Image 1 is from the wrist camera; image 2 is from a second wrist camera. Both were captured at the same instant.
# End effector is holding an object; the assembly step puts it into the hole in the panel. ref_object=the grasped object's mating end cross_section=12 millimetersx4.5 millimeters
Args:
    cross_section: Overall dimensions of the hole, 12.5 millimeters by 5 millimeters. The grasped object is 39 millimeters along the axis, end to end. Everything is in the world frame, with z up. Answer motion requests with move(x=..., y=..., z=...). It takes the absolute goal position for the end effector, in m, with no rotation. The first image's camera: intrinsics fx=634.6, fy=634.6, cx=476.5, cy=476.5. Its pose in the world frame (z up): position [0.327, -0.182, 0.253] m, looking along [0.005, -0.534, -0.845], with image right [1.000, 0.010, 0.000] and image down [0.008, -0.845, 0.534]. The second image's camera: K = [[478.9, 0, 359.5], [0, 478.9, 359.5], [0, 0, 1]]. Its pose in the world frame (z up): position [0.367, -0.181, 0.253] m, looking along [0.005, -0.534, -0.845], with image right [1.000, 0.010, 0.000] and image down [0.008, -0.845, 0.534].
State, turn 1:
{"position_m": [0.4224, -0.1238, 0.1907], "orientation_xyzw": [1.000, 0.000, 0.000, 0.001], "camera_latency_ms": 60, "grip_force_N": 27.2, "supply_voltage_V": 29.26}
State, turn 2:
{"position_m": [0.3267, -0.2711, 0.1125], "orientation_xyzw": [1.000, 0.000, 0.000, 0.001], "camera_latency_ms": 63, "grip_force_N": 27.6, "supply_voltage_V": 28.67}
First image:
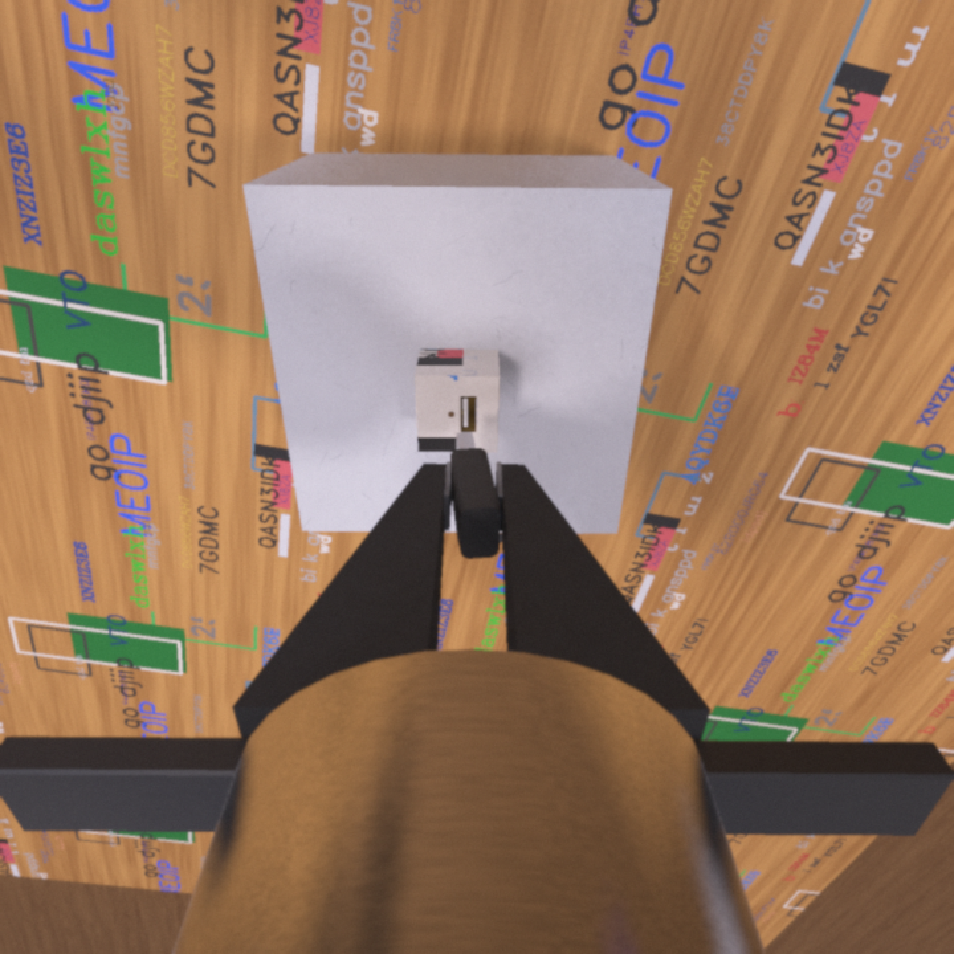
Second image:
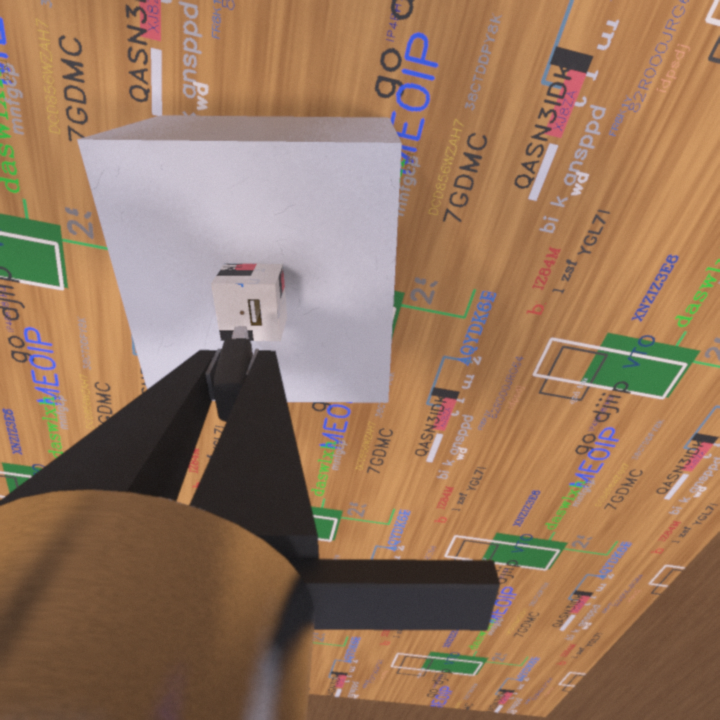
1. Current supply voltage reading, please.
28.67 V
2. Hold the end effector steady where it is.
move(x=0.3267, y=-0.2711, z=0.1125)
